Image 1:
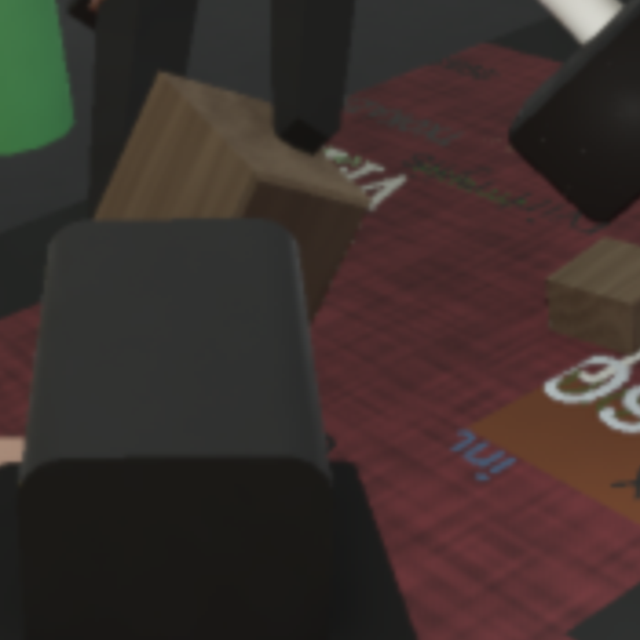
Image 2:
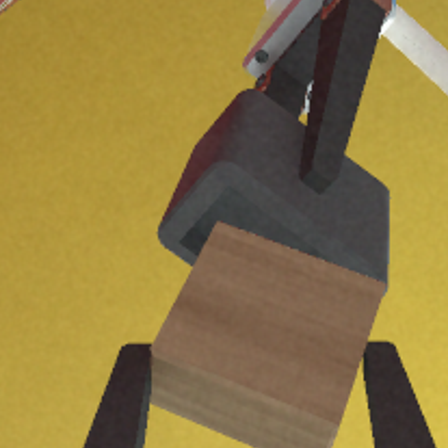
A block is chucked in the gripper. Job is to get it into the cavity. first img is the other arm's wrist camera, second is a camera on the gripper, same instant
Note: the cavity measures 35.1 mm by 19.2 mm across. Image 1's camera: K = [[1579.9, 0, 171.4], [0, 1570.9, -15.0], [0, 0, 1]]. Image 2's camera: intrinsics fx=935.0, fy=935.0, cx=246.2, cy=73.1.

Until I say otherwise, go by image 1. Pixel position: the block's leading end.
(260, 308)

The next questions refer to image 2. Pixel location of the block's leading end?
(295, 276)

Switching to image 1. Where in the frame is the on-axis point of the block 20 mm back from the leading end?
(197, 231)

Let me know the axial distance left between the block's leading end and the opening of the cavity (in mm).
17.0

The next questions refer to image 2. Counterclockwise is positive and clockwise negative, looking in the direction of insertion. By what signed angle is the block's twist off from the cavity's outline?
+25.8°

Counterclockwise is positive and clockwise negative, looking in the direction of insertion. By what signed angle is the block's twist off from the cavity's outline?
+25.8°

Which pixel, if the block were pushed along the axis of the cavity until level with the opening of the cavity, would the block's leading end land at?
(303, 231)

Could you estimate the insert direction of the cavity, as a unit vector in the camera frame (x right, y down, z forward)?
[0.15, -0.37, 0.92]

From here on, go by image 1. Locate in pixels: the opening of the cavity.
(170, 403)

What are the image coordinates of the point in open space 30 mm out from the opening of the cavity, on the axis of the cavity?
(170, 262)

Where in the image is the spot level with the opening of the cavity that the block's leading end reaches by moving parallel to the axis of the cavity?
(268, 392)

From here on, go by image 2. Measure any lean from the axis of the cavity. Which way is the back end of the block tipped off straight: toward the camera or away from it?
The back end is tipped away from the camera.

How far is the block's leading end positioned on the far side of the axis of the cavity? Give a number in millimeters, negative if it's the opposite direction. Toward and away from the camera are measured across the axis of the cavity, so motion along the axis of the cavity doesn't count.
-9.3

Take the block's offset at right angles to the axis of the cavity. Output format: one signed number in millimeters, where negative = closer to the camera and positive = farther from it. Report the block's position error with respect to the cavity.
-9.3

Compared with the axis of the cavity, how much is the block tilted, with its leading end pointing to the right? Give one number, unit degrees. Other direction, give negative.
10.0

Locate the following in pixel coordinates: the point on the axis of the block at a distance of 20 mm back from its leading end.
(260, 360)

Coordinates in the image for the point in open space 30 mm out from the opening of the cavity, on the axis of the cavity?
(246, 348)

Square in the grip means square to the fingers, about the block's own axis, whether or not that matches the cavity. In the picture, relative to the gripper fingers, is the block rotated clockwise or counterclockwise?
It's rotated clockwise.

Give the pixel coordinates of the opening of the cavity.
(266, 260)

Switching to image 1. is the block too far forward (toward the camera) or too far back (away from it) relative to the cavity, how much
too far forward, 0.9 mm
